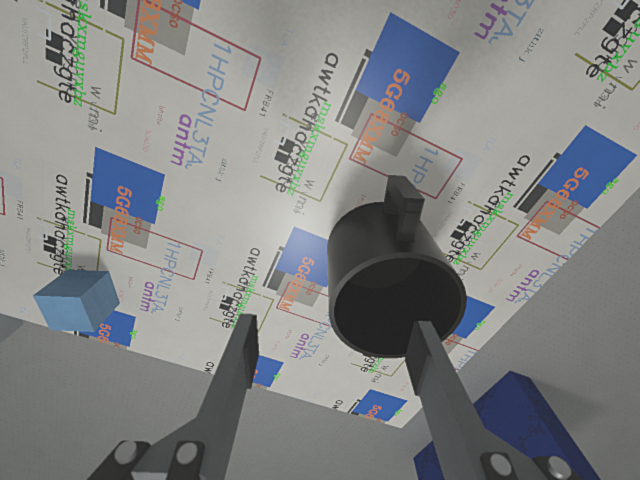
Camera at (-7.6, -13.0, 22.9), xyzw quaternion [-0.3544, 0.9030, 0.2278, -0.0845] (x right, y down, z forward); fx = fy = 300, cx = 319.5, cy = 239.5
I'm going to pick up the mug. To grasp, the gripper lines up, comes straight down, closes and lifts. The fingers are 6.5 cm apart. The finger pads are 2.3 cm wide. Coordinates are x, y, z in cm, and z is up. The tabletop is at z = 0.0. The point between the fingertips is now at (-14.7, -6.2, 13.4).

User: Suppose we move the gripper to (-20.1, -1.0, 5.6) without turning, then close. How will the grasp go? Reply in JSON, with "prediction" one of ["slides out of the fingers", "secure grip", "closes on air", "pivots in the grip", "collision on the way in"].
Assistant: {"prediction": "collision on the way in"}

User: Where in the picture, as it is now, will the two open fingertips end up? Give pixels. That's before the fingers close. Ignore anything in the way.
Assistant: (292, 329) and (375, 333)
